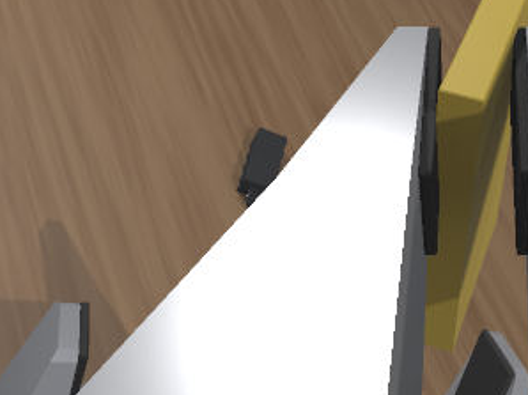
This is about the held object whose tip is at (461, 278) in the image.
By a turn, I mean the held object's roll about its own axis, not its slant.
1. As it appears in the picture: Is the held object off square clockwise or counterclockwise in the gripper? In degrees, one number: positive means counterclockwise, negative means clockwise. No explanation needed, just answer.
-15.7
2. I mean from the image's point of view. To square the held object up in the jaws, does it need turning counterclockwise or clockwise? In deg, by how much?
15.7° counterclockwise
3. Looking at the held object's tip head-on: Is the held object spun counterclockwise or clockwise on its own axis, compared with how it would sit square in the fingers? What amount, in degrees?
15.7° counterclockwise
